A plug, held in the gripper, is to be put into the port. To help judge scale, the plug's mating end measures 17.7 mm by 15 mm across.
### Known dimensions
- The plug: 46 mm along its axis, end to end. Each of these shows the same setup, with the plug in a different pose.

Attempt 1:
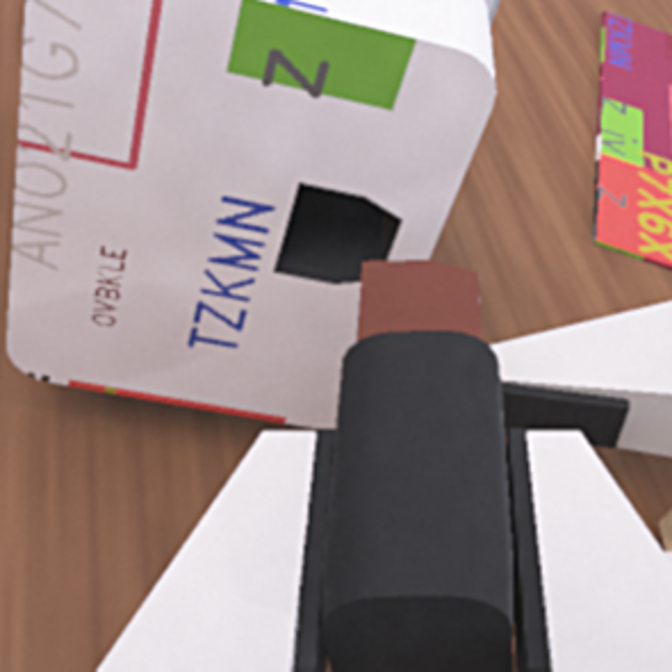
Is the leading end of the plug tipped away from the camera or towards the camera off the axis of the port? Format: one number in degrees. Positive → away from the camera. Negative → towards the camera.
0.2
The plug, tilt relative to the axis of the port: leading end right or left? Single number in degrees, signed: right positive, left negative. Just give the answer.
0.6
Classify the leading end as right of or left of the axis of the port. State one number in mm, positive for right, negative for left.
12.1
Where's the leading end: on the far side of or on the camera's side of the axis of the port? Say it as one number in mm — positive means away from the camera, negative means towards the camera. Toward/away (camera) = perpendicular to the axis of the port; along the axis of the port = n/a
2.2
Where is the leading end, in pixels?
(423, 305)

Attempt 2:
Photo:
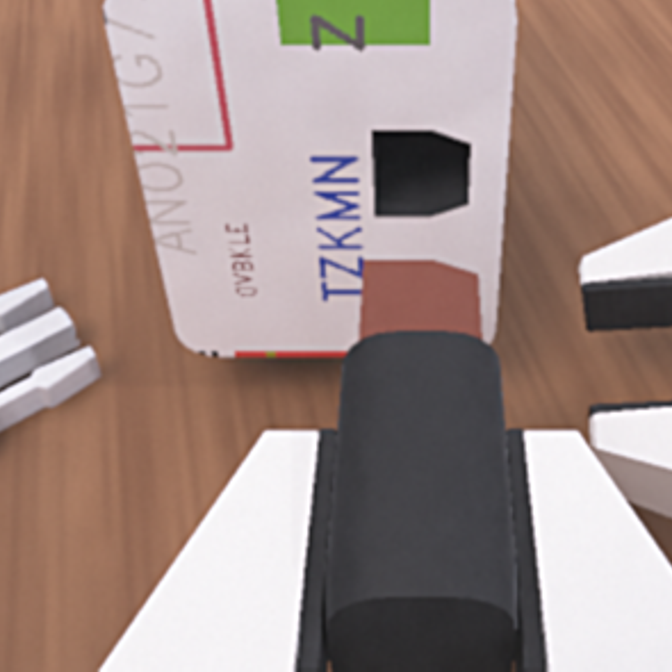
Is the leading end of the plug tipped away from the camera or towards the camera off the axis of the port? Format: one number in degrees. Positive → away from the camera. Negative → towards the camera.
0.0
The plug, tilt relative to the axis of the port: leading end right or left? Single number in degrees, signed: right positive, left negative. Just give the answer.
0.0
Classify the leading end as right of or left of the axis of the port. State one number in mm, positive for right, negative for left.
0.0
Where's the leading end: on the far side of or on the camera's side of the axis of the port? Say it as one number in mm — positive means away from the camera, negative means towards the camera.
0.0
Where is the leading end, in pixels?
(421, 304)

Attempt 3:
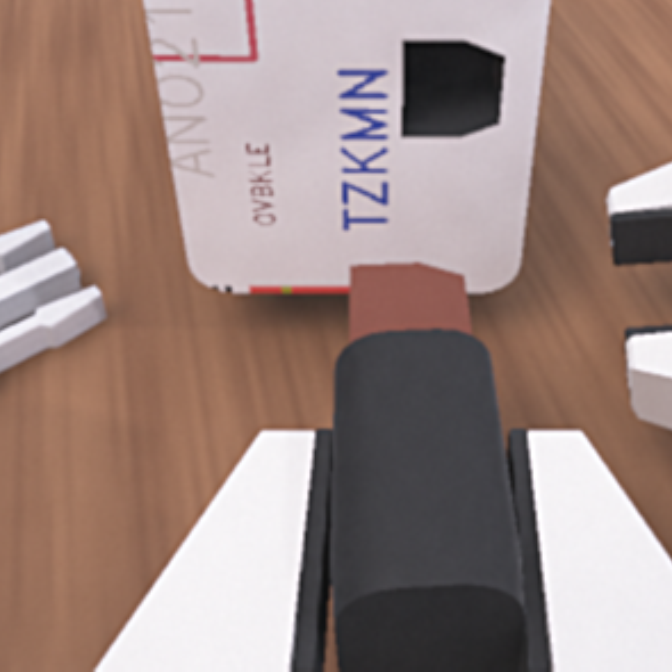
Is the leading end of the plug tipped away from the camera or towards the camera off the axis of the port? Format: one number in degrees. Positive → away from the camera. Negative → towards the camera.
1.6
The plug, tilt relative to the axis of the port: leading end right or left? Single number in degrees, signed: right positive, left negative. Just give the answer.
-2.4
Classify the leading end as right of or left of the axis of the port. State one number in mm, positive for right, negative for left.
-7.4
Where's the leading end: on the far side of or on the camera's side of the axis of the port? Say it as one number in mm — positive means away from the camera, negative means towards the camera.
14.6
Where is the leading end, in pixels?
(408, 309)

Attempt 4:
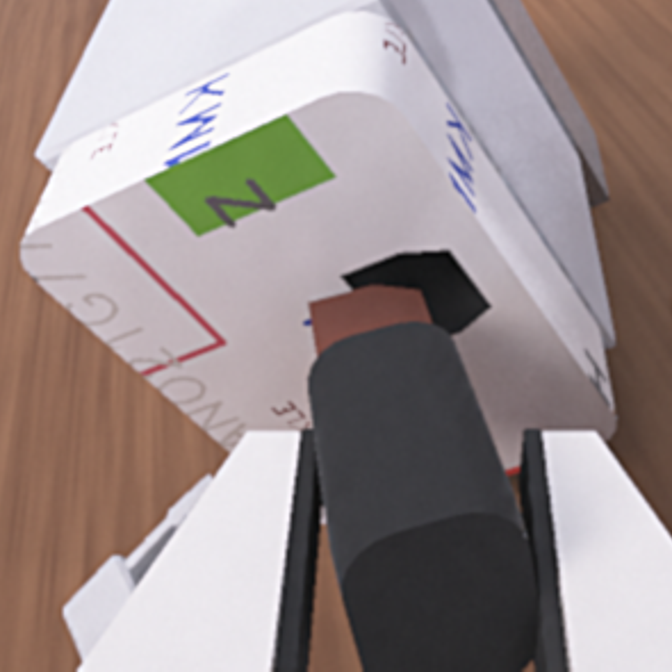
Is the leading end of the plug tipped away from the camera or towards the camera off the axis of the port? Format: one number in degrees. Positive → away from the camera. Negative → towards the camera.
15.6
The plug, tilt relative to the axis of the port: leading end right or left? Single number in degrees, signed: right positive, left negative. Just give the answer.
-10.6
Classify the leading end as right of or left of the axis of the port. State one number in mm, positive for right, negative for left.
-6.3
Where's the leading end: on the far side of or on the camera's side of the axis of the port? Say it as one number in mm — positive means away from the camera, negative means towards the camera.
5.4
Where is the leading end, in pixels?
(374, 340)

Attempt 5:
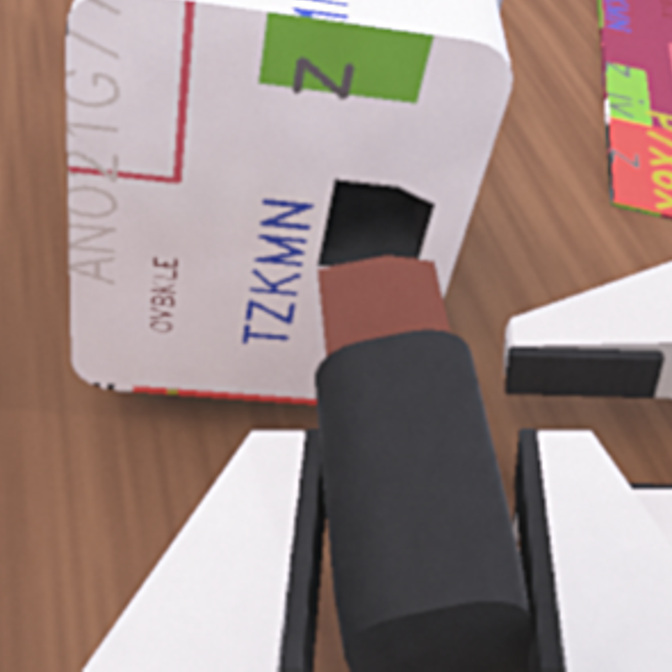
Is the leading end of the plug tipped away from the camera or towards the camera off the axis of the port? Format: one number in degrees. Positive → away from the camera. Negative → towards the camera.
-1.9
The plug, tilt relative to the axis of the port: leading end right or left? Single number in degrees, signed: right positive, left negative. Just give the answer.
-5.5
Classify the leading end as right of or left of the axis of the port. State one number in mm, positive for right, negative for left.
0.7
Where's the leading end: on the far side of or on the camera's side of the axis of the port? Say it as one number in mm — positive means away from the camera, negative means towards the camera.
-3.1
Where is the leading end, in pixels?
(383, 300)

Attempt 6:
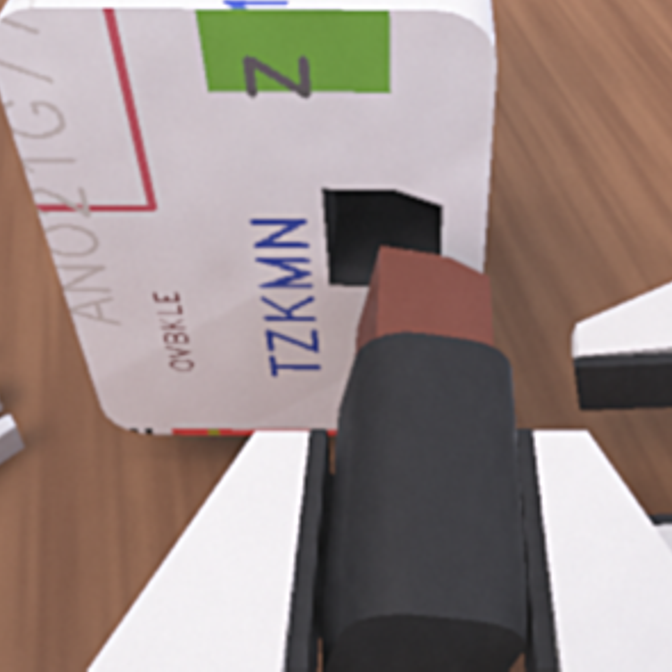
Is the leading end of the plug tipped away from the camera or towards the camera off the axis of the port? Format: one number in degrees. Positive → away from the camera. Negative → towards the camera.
-3.5
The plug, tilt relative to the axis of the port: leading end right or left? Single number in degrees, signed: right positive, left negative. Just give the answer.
0.3
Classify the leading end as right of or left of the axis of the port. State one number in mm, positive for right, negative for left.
5.4
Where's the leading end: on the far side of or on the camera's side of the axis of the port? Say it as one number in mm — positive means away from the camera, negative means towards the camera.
7.7
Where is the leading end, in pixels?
(423, 296)

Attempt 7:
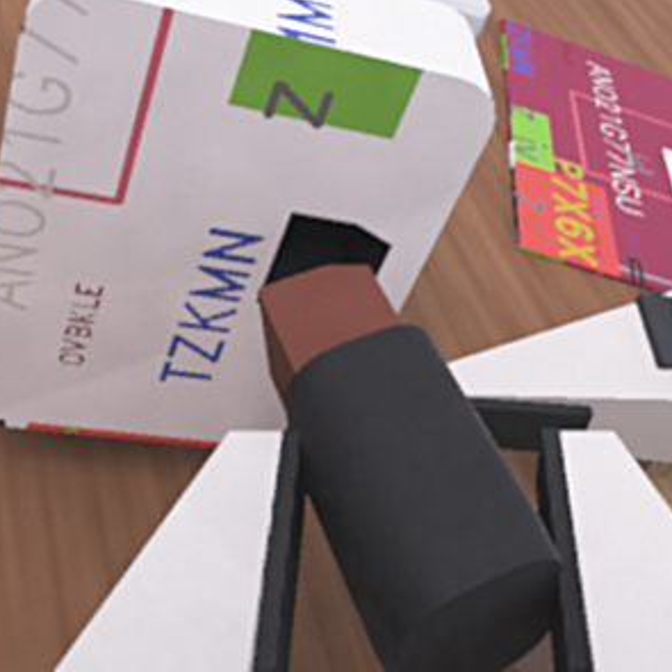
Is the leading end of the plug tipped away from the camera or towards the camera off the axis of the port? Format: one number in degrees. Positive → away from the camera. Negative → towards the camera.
-1.2
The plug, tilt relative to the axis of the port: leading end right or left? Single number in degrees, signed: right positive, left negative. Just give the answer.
-18.2
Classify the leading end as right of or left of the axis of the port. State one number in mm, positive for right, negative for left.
-1.7
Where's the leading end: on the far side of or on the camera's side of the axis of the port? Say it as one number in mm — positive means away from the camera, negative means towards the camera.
-0.4
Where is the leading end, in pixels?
(317, 313)

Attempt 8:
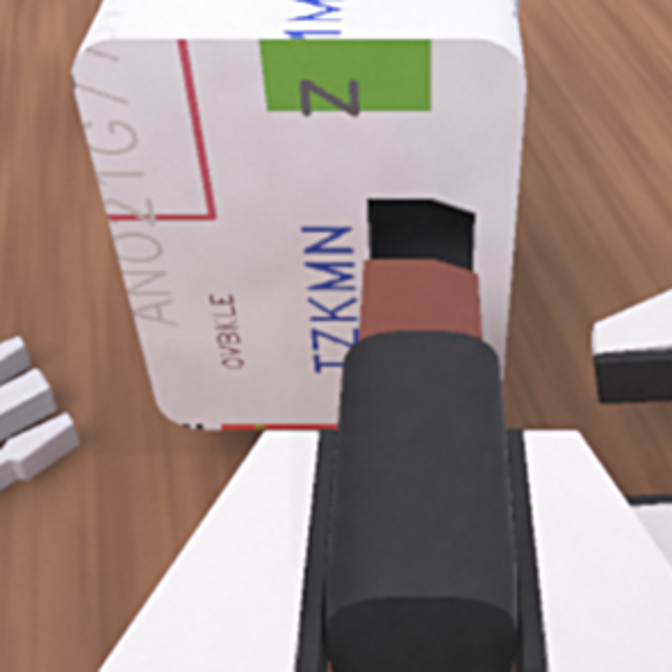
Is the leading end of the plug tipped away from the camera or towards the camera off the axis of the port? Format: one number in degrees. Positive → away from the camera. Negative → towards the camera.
0.0
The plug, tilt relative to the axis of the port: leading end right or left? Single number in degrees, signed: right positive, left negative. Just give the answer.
0.0
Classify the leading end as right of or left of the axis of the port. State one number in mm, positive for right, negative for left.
0.0
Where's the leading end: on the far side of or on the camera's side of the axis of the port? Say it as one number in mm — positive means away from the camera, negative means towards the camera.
0.0
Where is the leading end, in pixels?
(421, 304)
